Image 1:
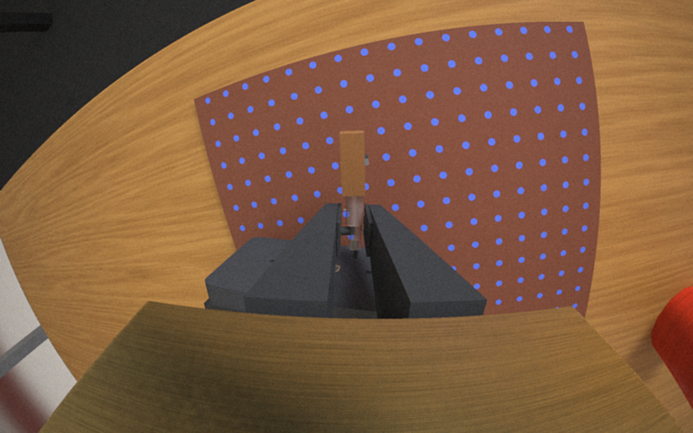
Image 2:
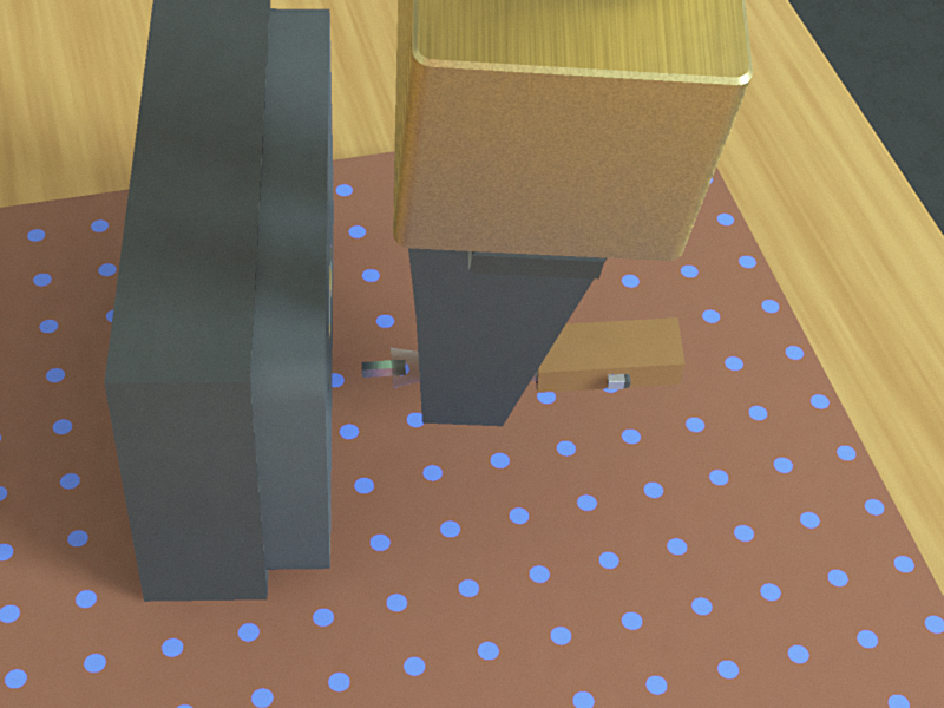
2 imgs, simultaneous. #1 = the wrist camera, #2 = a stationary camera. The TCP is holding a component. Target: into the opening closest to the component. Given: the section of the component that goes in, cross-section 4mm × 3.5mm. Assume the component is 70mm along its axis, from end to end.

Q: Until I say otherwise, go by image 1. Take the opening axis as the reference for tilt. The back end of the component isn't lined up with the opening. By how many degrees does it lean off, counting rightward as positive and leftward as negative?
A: -2°

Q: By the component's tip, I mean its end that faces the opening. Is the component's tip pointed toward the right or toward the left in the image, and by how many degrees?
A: Toward the right, 2°

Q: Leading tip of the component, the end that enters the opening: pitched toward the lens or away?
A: Away

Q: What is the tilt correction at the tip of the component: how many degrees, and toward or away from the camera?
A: 3° toward the camera

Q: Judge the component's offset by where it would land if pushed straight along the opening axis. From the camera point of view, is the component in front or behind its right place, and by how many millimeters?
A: Behind, 4.8 mm

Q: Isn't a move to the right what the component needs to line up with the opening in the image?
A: Yes

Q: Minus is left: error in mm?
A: -8.1 mm

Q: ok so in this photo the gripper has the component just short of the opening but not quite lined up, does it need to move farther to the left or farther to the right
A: farther to the right
